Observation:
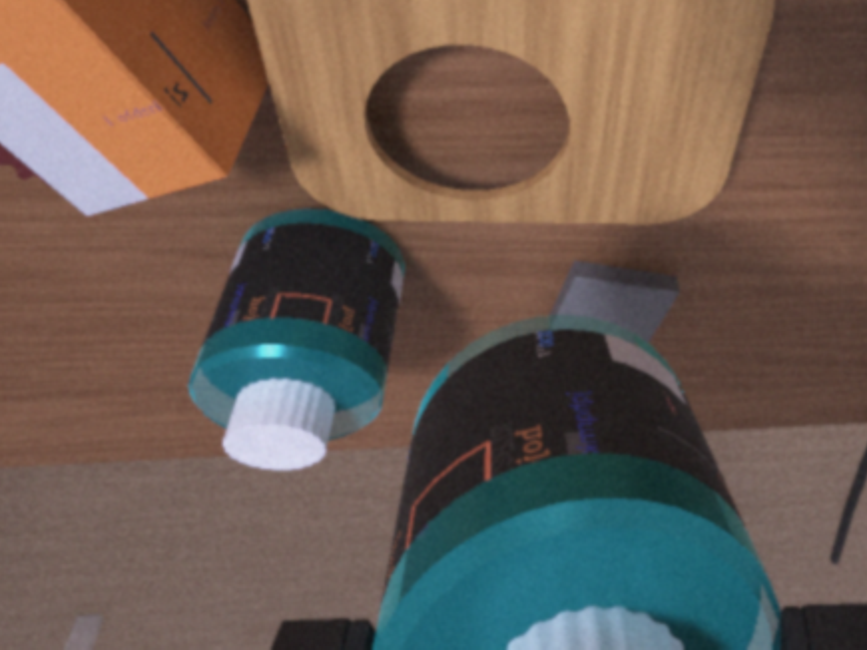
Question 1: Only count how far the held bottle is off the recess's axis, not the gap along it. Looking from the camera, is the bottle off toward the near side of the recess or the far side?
Far side
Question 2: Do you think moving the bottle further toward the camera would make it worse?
No
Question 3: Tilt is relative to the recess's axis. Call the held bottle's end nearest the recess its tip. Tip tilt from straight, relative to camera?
29° away from the camera.
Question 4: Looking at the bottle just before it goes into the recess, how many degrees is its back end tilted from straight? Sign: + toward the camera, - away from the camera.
+29°
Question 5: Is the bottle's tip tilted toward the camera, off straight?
No.
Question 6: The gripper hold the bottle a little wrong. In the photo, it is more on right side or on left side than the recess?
Right side
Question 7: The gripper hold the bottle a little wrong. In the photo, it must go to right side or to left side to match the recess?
Left side
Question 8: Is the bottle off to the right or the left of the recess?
It's off to the right.
